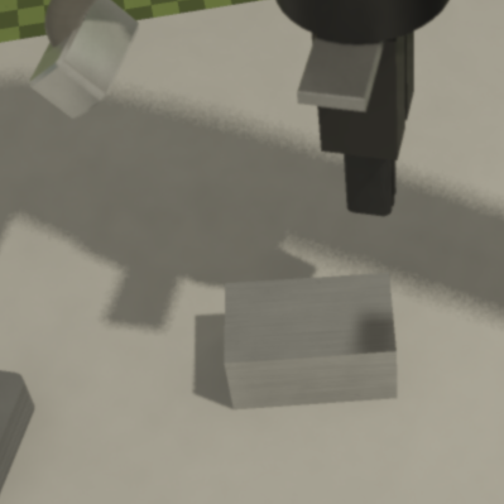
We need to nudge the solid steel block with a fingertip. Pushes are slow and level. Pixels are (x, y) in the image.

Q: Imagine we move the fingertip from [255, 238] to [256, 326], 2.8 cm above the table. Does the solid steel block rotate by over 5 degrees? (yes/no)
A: yes
